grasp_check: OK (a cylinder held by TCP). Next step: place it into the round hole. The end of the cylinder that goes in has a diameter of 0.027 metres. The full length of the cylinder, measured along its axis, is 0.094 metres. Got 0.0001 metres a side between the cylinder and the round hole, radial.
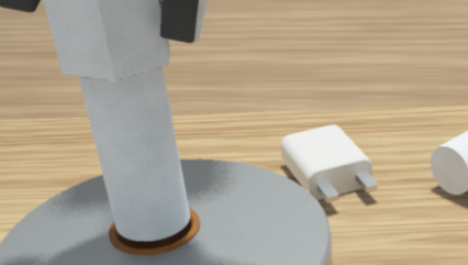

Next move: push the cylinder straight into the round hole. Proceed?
Yes. It's lined up and straight, so push it straight in.
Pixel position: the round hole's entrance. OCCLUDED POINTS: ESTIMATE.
(154, 226)
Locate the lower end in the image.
(153, 220)
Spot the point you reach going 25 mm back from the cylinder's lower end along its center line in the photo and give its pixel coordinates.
(140, 161)
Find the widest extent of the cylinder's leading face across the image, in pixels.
75 px
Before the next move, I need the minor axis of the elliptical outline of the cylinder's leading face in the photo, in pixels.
39 px
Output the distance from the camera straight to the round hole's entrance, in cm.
31.9 cm
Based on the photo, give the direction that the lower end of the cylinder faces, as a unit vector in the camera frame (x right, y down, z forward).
[0.01, 0.80, 0.60]
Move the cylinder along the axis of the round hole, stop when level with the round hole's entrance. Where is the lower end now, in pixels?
(154, 226)
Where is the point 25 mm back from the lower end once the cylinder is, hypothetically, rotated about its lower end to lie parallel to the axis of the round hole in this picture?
(140, 161)
